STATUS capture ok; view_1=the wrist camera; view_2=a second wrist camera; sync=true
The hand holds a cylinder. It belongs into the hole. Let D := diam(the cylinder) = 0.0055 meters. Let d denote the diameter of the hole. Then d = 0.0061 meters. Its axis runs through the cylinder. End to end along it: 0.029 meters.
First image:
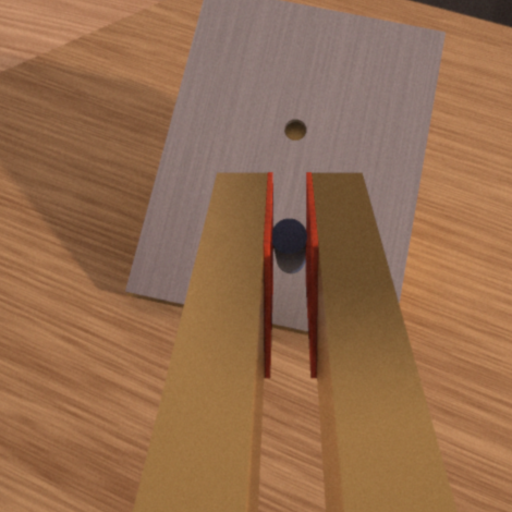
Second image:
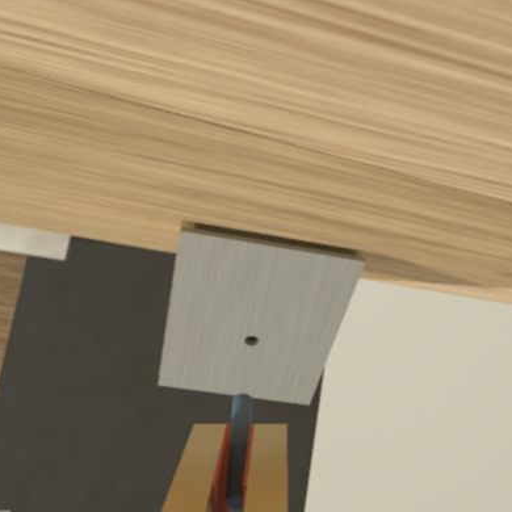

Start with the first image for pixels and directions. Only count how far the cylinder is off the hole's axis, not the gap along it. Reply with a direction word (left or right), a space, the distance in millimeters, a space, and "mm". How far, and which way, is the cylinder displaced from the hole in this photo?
left 1.5 mm

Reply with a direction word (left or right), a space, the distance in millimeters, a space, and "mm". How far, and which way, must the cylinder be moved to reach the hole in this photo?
right 1.5 mm

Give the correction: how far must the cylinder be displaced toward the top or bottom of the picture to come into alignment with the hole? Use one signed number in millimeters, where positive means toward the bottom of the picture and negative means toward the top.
-44.5 mm

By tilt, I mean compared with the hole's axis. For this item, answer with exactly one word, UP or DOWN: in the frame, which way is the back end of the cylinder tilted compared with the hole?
DOWN
